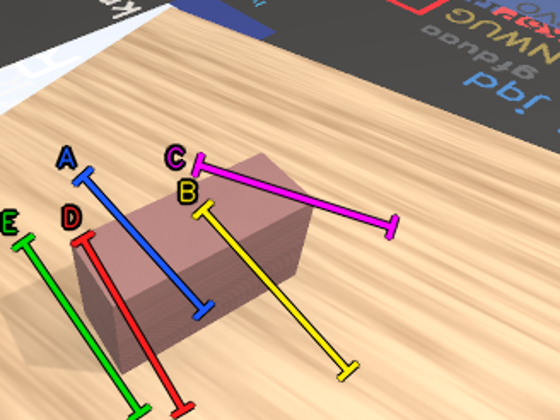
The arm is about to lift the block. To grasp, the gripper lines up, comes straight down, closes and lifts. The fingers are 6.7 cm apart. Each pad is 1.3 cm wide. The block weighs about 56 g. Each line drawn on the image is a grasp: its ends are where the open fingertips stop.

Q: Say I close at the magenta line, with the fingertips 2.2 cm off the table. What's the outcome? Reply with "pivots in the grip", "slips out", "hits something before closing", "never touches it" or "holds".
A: slips out
